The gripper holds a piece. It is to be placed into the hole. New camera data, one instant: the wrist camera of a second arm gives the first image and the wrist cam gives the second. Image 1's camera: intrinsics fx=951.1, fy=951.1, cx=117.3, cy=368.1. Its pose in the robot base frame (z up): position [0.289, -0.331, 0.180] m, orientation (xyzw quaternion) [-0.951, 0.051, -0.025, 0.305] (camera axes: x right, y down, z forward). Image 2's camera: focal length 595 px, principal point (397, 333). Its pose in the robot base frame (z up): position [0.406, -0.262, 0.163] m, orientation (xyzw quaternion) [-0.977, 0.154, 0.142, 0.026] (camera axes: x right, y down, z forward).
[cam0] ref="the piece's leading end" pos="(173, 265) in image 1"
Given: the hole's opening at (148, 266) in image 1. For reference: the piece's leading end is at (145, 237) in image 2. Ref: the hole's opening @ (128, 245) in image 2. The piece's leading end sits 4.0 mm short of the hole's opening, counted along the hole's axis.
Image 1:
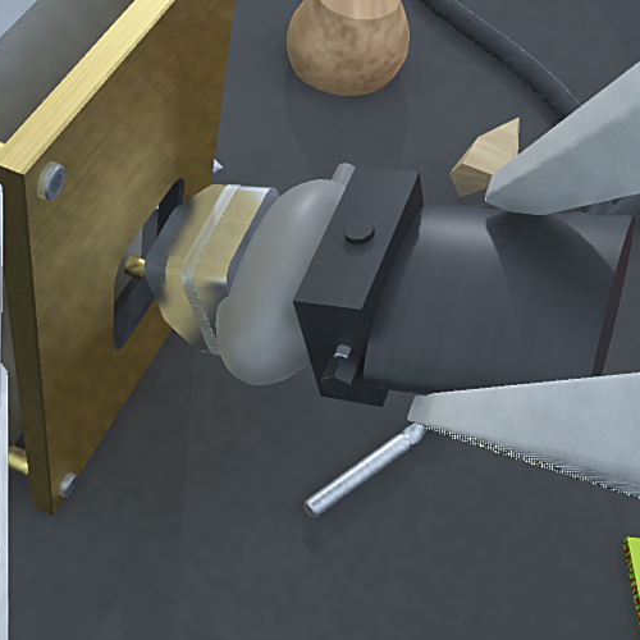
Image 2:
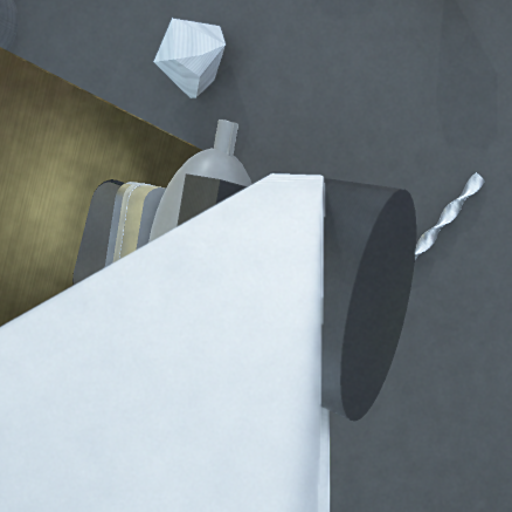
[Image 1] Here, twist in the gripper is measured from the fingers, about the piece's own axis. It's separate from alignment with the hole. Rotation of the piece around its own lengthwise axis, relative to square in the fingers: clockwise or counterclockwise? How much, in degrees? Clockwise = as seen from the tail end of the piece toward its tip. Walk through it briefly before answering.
Across its tip, its midline runs from (154, 298) to (191, 233)
Square in the fingers, that would run from (162, 307) to (184, 222)
So it's rolled about 24° clockwise
Final answer: 24° clockwise

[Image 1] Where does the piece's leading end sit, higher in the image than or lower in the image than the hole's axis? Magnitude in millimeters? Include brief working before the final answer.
Tip at (173, 265), hole at (148, 266)
Gap along the axis ≈ 4.0 mm
Pushed straight in, it lands at (155, 257)
Its miss has a component of 10.3 px up in the image
Scale that way ≈ 5.08 px/mm
Offset = 10.3 / 5.08 = 2.0 mm
Final answer: 2.0 mm higher

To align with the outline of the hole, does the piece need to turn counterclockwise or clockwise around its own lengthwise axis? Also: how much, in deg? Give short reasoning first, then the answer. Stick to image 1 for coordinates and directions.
Across its tip, its midline runs from (154, 298) to (191, 233)
Matched to the hole, that would run from (153, 295) to (192, 235)
So it's rolled about 5° counterclockwise
Final answer: 5° clockwise

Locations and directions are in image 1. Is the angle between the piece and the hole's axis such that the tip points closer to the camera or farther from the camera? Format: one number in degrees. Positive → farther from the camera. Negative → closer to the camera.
15

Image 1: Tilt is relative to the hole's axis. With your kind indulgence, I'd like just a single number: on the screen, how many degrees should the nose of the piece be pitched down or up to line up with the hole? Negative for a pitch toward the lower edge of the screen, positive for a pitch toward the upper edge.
+14°

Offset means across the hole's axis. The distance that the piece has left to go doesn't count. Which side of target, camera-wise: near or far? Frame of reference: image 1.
Far.

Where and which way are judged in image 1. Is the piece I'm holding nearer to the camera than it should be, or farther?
It's farther than it should be.
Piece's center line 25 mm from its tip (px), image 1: (291, 278)
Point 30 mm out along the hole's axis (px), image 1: (290, 323)
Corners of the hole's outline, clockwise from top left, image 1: (184, 171), (175, 266), (114, 357), (116, 265)
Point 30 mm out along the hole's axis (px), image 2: (228, 276)
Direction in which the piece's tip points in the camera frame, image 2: [-0.77, -0.25, 0.59]
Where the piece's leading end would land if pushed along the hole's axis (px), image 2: (133, 234)
